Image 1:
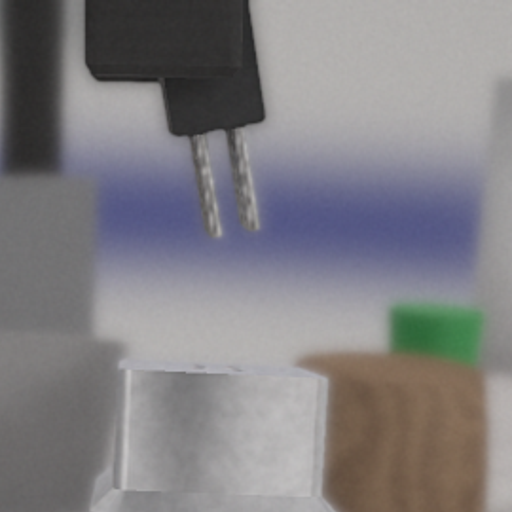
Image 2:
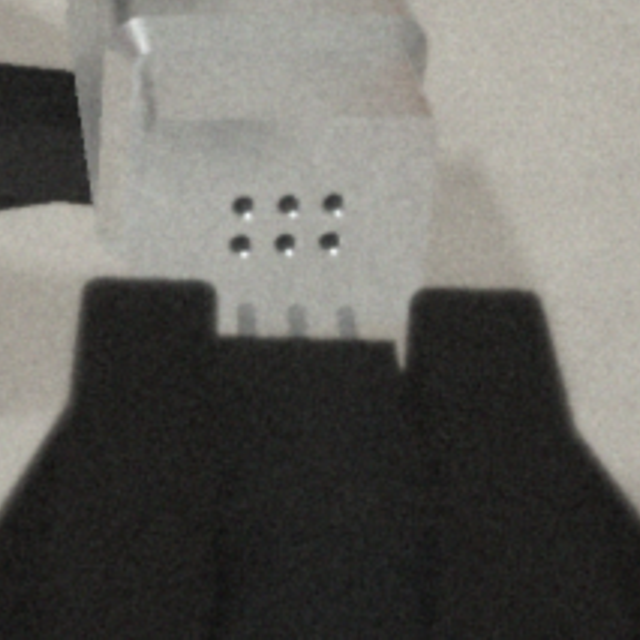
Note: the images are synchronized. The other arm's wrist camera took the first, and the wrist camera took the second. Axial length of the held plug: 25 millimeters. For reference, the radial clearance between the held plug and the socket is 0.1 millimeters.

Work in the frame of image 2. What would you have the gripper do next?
Swing the held plug's tail end 4° right and 15° to the far side, pivoting on its tip. Move the held plug 1.3 mm right. Then push it straight in.

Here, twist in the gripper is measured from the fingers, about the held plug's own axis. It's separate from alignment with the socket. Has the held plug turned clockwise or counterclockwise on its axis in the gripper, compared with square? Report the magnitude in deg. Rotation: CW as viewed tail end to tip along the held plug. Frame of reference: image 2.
0°
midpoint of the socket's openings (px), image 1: (216, 367)
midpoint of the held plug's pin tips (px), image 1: (231, 230)
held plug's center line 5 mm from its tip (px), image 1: (219, 156)
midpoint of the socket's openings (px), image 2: (287, 225)
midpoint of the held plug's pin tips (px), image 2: (294, 336)
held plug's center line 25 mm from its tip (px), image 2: (321, 600)
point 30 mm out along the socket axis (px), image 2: (406, 622)
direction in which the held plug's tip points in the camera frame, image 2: [-0.06, -0.20, 0.98]
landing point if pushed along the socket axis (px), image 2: (266, 233)
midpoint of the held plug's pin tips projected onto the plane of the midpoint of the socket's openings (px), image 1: (224, 368)

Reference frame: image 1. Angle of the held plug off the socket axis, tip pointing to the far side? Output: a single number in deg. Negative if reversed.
9

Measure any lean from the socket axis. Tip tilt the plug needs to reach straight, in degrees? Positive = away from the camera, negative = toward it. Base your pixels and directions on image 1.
-9°
